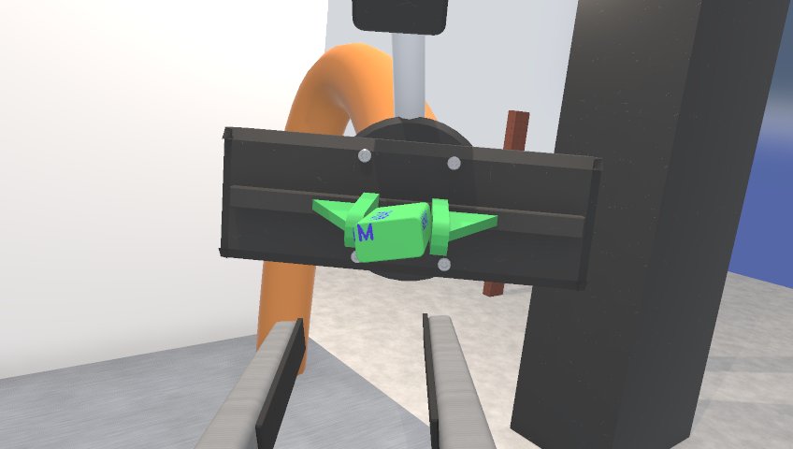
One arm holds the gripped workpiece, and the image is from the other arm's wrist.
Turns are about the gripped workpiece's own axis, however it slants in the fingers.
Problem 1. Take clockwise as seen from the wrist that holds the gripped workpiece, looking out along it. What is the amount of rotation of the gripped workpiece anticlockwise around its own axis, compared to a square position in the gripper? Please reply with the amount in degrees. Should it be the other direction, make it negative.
-12.2

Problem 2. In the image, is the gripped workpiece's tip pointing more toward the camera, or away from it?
toward
